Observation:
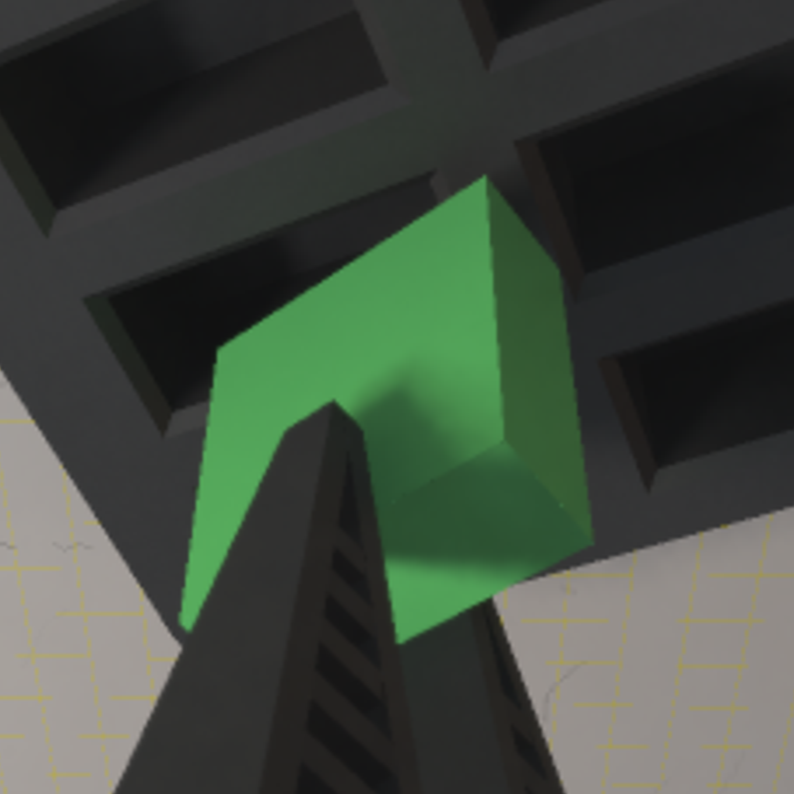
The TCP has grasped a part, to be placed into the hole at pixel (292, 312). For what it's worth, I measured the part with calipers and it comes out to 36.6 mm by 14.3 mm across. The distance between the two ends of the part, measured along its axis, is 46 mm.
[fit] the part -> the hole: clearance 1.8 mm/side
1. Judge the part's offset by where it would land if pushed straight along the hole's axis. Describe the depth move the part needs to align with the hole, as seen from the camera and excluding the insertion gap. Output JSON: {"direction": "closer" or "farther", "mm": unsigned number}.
{"direction": "farther", "mm": 4}
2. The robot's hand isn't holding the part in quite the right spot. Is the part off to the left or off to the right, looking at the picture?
It's off to the right.
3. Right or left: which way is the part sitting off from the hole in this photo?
right
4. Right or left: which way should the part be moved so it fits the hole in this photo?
left
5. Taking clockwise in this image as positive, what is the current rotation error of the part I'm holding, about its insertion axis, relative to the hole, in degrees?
-14.8°
